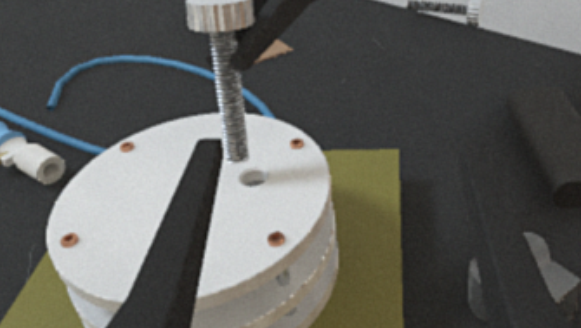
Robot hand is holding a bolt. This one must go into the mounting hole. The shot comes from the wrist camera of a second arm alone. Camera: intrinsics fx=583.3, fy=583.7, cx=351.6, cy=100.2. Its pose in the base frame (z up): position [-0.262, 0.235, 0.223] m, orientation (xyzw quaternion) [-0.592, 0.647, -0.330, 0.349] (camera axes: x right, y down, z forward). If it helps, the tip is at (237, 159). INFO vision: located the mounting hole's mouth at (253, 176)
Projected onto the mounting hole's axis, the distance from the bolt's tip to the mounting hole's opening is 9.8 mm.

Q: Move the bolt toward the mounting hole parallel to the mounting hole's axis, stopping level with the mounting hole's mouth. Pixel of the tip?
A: (241, 177)
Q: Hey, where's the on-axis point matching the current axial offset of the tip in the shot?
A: (249, 158)
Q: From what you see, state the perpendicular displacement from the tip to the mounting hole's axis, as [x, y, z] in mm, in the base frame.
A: [0.0, -5.0, 0.0]
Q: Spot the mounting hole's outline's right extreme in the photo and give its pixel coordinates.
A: (266, 173)
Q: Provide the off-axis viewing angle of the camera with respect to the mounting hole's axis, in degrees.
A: 51°
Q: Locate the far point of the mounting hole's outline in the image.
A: (251, 168)
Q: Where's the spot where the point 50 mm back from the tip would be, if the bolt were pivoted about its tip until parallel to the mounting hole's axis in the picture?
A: (214, 50)
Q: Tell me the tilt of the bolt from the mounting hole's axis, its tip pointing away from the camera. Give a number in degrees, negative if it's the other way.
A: -11
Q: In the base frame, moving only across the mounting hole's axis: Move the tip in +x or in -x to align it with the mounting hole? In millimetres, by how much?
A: 0 mm
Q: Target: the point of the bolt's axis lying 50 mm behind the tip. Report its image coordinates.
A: (223, 40)
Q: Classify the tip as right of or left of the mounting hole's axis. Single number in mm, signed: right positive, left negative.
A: -5
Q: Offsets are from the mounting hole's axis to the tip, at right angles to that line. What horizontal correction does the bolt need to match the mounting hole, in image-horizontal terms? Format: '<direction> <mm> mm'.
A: right 5 mm
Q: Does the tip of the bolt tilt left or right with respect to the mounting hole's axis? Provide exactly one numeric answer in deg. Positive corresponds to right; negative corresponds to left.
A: -4
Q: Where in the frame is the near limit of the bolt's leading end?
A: (238, 164)
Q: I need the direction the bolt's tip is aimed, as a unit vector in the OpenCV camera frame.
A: [0.04, 0.93, 0.36]
